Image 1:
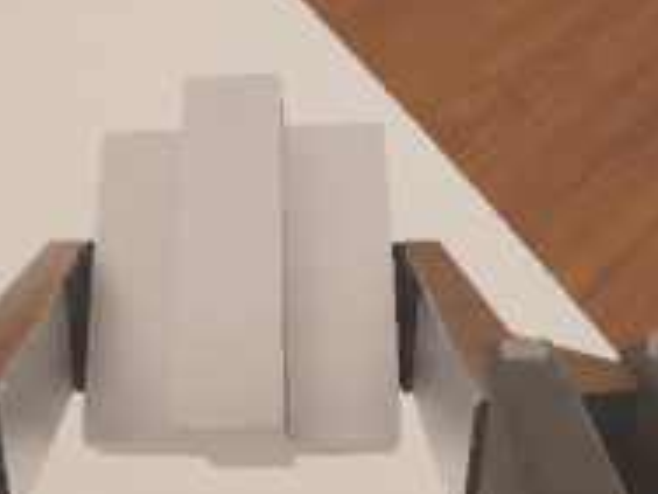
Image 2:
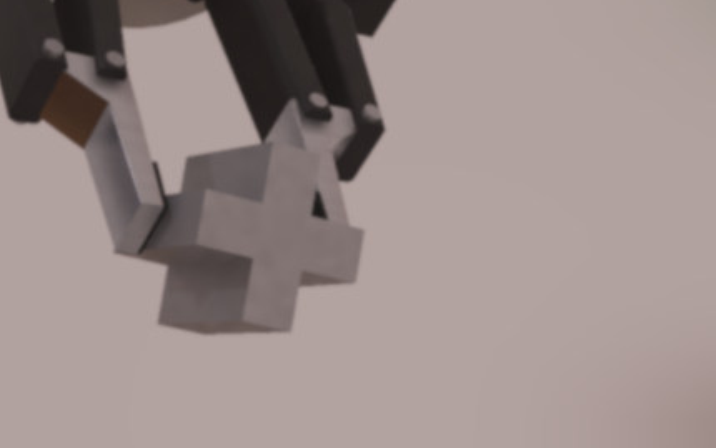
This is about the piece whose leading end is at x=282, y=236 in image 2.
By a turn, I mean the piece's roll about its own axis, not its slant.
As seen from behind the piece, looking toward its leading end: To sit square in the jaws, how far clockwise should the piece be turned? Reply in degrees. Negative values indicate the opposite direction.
4
